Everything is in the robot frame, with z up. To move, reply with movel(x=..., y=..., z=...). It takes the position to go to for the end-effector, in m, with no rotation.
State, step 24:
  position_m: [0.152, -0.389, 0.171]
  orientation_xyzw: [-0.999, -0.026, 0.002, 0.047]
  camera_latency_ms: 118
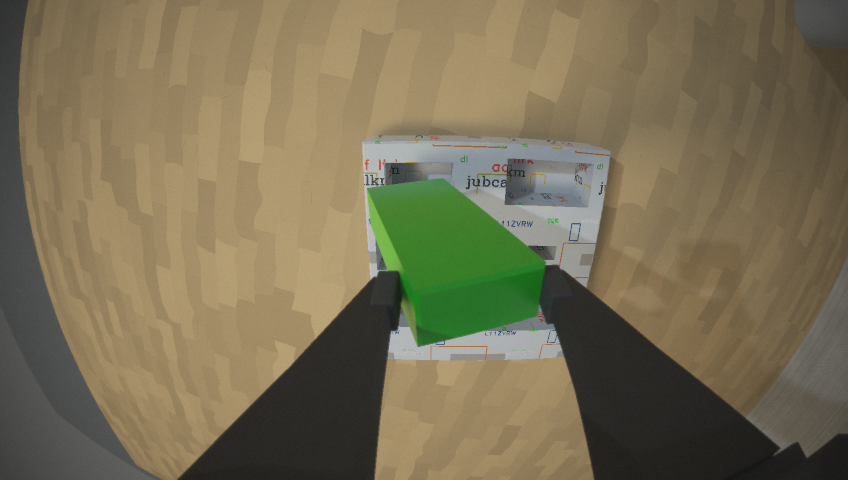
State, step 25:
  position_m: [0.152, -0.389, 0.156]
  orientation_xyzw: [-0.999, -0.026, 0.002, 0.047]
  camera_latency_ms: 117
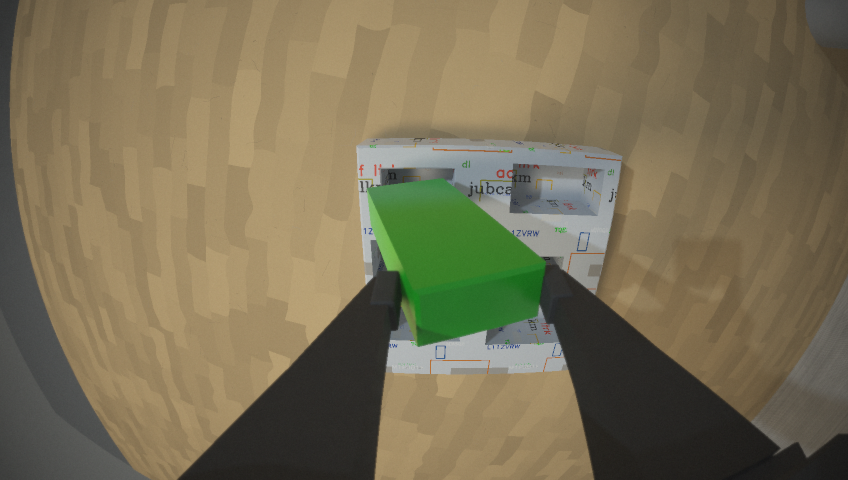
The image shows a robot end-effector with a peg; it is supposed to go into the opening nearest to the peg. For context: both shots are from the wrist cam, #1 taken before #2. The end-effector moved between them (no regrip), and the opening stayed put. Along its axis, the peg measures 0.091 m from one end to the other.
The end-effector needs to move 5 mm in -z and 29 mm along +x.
movel(x=0.181, y=-0.389, z=0.151)
